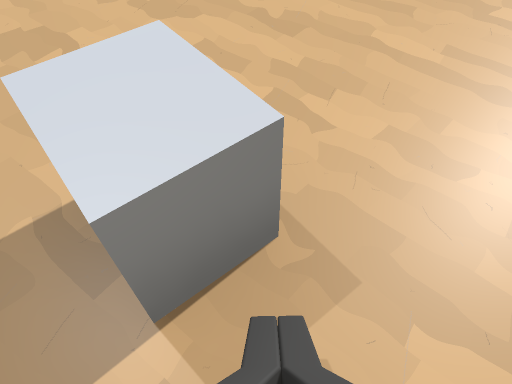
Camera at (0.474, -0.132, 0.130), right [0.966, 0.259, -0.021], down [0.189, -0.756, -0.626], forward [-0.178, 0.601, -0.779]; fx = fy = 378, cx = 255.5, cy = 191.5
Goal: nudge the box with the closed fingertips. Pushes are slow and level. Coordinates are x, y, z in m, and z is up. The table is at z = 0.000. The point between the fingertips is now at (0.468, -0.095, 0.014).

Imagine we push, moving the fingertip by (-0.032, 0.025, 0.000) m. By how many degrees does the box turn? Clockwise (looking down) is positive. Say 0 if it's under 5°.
0
